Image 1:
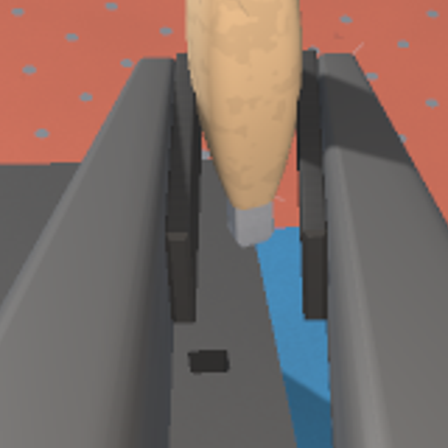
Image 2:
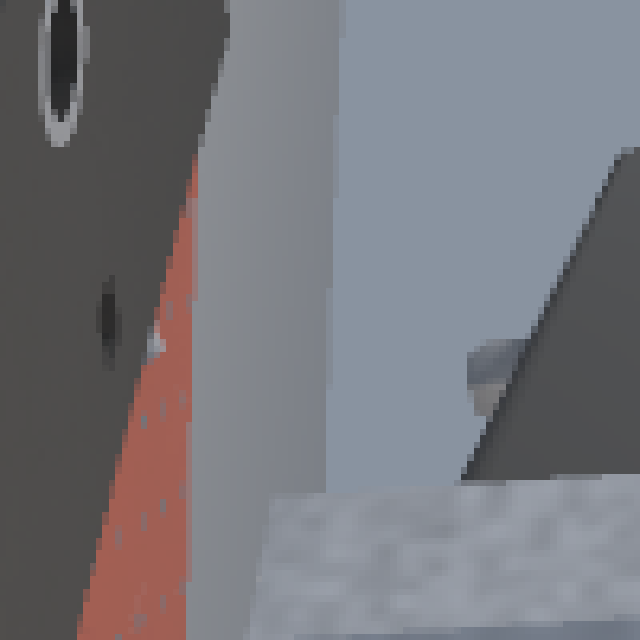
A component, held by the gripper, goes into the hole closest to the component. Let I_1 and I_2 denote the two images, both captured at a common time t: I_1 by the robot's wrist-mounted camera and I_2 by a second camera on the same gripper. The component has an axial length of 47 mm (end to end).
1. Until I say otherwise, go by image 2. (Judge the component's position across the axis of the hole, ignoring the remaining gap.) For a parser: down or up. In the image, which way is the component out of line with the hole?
down
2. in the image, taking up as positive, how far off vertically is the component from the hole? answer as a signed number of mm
-2.5 mm
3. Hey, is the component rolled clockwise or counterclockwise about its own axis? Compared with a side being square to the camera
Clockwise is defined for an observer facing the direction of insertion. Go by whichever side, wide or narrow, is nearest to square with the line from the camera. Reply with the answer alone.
Clockwise
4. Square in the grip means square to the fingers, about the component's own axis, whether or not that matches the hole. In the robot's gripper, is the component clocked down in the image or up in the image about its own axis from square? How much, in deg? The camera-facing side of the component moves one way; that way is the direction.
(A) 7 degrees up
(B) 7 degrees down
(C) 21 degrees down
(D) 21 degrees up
C
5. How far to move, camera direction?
2.1 mm toward the camera.
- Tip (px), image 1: (251, 237)
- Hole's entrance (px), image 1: (209, 361)
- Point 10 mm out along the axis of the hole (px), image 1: (215, 305)
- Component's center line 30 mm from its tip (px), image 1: (243, 19)
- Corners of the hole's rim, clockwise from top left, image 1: (187, 351), (227, 349), (230, 371), (190, 373)
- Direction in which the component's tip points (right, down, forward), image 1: [0.02, 0.79, 0.62]
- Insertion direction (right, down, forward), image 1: [-0.10, 0.76, 0.65]
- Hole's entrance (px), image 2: (109, 324)
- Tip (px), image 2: (472, 383)
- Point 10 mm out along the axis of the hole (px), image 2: (276, 332)
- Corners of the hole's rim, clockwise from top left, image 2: (109, 272), (120, 331), (108, 375), (97, 316)
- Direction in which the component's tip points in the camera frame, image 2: [-1.00, 0.07, 0.04]
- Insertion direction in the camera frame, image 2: [-1.00, -0.05, 0.00]
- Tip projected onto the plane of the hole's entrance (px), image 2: (115, 366)
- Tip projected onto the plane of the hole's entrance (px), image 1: (235, 361)
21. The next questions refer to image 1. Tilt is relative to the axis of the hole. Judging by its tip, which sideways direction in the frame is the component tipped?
Right
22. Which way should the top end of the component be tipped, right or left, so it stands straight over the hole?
It should be tipped right.
